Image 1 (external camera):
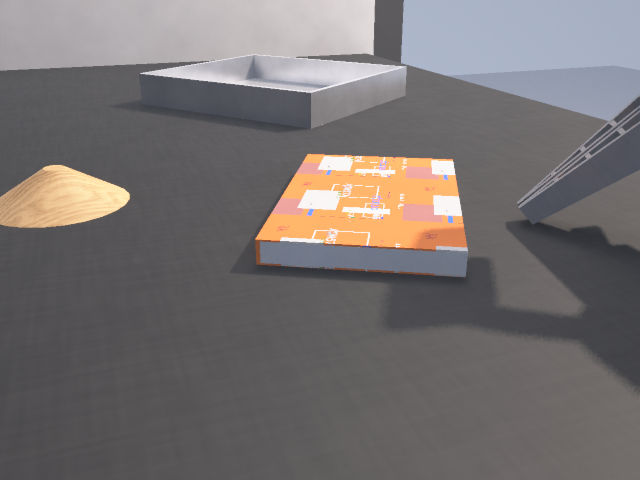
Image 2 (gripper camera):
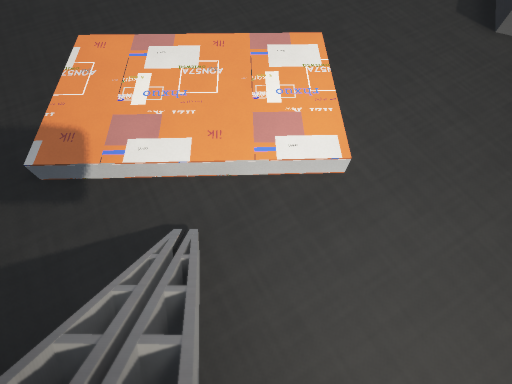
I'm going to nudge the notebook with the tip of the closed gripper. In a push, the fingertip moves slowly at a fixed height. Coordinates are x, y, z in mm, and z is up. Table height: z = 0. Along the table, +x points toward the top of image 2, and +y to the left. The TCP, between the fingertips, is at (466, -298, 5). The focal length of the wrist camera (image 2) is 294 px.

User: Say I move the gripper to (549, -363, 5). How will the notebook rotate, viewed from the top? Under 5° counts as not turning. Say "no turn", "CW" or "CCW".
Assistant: CCW

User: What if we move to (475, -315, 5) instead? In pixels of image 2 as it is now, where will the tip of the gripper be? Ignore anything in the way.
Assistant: (227, 221)

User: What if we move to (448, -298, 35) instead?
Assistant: (161, 264)

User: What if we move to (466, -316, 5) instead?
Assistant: (230, 242)

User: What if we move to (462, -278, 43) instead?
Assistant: (97, 210)
